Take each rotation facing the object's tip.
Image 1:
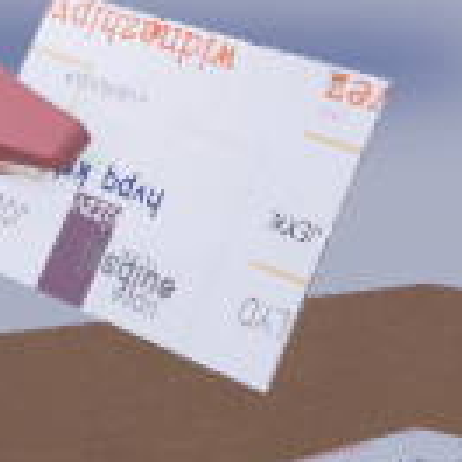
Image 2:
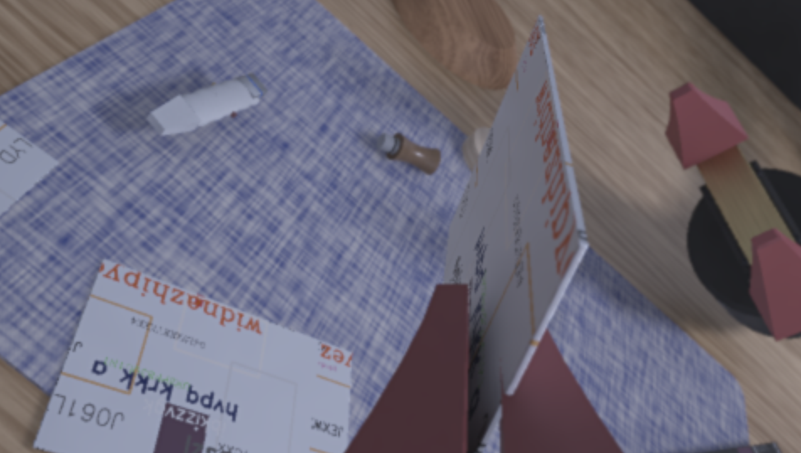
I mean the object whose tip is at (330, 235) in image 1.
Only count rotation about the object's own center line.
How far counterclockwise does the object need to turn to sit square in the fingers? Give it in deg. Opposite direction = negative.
-21
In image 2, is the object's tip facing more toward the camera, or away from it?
away
